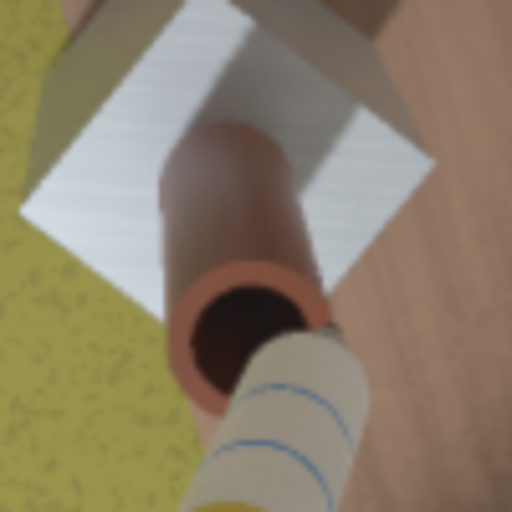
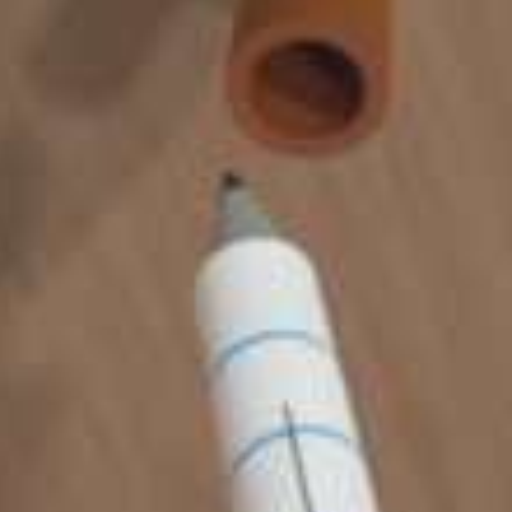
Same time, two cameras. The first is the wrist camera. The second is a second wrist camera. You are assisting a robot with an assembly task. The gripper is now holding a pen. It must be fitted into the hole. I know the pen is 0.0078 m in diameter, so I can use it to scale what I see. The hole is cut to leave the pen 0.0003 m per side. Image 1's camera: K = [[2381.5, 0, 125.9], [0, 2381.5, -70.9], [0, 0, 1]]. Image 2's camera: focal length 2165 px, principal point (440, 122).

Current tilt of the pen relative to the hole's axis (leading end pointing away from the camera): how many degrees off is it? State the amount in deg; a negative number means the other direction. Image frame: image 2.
2
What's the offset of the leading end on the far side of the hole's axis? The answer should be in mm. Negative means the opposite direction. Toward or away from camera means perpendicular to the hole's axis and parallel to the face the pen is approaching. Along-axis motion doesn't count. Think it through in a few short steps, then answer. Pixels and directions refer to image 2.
Image 2: leading end at (229, 175), hole at (306, 90)
Image 1: leading end at (332, 328), hole at (251, 343)
Let g be the gap along the axis, d the offset away from image 2's camera, and s the offset to the right in image 2
s ≈ -4.5 mm
In image 2 it looks 6.4 mm out along the axis: 0.53 g + 0.85 d + 0.02 s = 6.4
In image 1 it looks -0.2 mm out along the axis: 0.32 g - 0.9 d - 0.29 s = -0.2
Solving: g = 6.1 mm, d = 3.8 mm
So: 3.8
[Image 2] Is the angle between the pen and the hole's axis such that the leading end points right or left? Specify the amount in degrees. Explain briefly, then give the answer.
Leading end at (229, 175)
30 mm back along its center line: (293, 461)
If it were straight, that would be at (184, 469)
The difference has a component of 106.6 px right
At about 17.6 px/mm, that's 106.6 / 17.6 = 6.1 mm
Its tail end leans asin(6.1 / 30) = 12° that way, so its leading end points left
So: Left, 12°
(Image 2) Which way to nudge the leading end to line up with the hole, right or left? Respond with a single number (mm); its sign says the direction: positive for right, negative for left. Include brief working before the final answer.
Leading end at (229, 175), hole at (306, 90)
Gap along the axis ≈ 6.2 mm
Pushed straight in, it lands at (237, 127)
Its miss has a component of 64.1 px left
Scale that way ≈ 14.21 px/mm
Offset = 64.1 / 14.21 = 4.5 mm
So: 4.5
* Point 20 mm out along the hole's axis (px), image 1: (267, 448)
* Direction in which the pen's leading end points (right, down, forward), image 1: [0.21, -0.14, 0.97]
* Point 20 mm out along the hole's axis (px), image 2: (289, 258)
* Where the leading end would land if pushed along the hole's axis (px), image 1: (325, 299)
